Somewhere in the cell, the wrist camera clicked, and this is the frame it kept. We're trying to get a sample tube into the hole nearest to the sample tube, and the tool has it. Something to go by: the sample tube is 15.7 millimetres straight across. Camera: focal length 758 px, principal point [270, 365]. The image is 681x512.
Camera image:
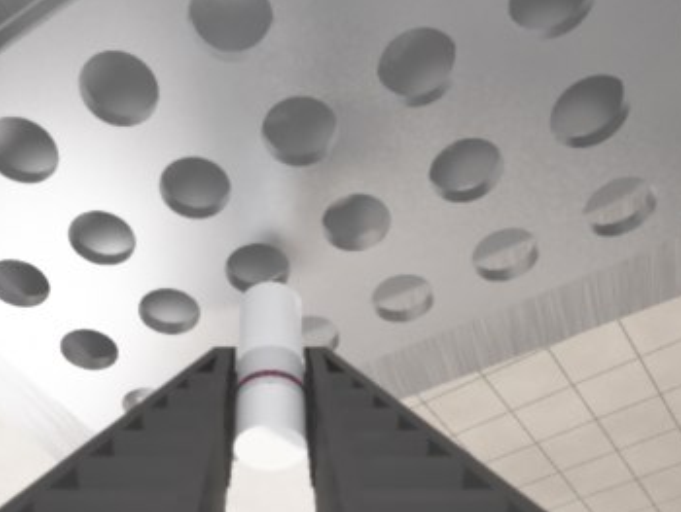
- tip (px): [270, 302]
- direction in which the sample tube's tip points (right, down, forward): [0.00, -0.72, 0.70]
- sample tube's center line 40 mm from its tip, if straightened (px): [270, 421]
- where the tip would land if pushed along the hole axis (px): [270, 279]

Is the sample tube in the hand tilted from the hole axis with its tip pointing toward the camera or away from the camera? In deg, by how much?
0°

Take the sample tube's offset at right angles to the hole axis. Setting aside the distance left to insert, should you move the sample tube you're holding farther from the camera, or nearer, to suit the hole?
Nearer
